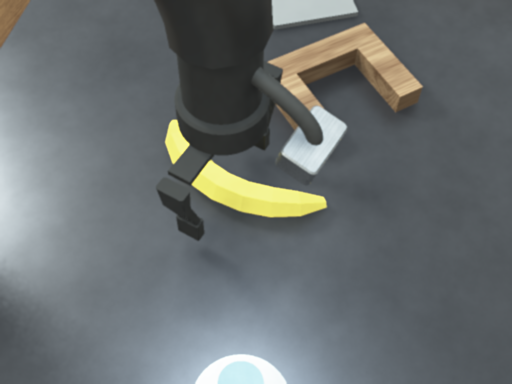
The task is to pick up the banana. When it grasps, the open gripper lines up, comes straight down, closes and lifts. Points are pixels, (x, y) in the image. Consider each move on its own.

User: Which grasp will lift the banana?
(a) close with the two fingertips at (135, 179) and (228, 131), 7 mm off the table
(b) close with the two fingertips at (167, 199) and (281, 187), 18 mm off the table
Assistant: (a)

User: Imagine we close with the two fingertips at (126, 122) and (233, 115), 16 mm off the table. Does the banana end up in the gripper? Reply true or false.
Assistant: false

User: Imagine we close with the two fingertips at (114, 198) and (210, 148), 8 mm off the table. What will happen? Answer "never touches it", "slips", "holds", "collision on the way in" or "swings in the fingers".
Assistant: holds
